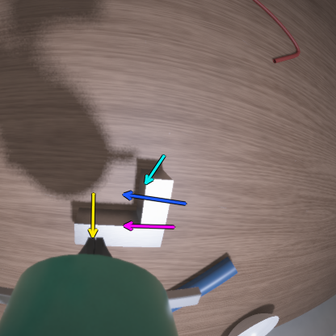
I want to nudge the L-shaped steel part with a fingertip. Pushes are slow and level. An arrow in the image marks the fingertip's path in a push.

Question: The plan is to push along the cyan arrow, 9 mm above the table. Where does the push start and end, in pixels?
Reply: From (163, 156) to (145, 183)

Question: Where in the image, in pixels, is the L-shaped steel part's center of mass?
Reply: (130, 217)

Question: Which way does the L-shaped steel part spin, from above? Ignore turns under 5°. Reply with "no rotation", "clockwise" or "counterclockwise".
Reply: no rotation
